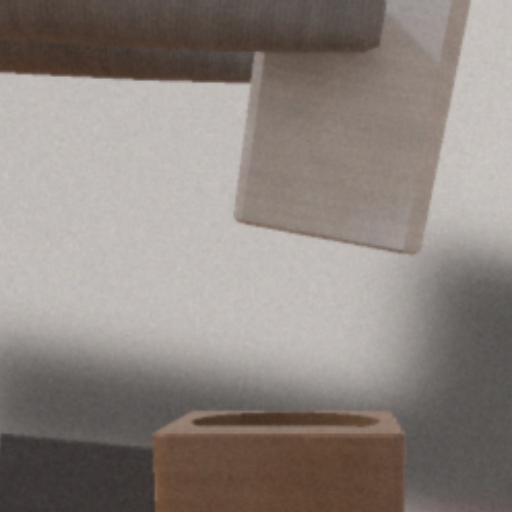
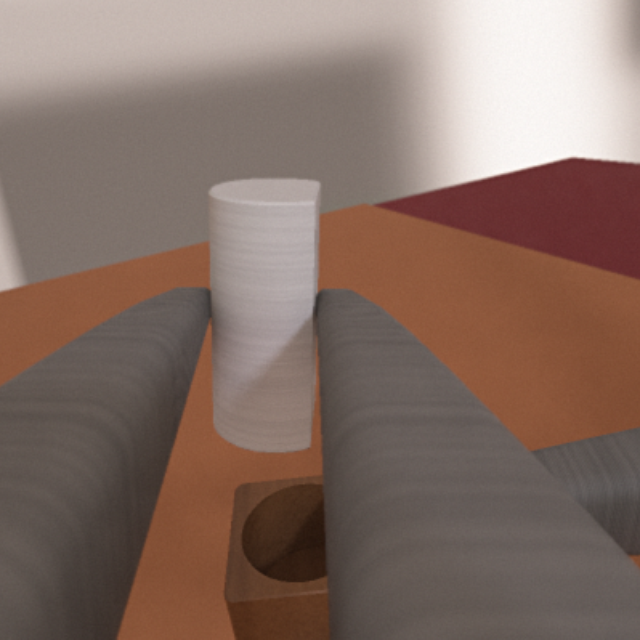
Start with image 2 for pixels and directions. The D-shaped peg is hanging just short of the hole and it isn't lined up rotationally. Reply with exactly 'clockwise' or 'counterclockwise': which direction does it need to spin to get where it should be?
counterclockwise
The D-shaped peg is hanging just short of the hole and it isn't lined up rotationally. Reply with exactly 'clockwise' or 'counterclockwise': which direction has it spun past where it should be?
clockwise
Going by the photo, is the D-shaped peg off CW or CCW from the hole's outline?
It's off 4° CW.
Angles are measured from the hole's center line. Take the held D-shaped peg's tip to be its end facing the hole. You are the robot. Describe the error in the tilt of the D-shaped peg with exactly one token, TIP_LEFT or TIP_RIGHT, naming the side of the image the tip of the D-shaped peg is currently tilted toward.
TIP_LEFT
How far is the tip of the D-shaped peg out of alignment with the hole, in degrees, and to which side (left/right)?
9 degrees, left
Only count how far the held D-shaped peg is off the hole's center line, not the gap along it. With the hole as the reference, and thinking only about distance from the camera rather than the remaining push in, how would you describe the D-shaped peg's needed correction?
Closer to the camera
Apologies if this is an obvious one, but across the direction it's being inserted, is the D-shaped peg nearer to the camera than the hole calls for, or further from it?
further
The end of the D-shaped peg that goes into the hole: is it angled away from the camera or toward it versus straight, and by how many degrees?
Toward the camera, 9°
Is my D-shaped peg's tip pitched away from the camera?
No.
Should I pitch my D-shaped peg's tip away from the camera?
Yes.
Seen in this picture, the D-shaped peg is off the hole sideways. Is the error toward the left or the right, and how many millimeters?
Toward the left, 1 mm
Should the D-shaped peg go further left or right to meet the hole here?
right
